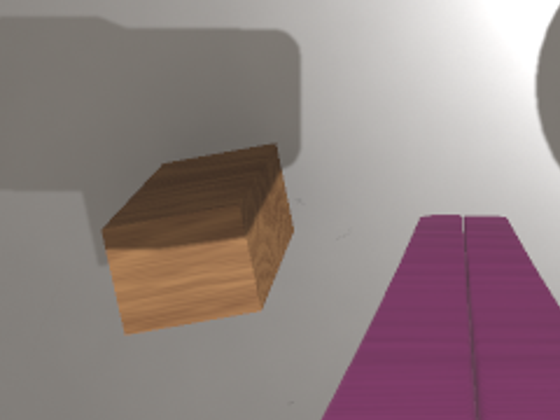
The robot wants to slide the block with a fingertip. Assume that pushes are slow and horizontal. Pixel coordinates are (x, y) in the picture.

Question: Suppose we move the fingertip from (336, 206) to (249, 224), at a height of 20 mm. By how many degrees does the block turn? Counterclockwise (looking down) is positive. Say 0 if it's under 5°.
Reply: 0
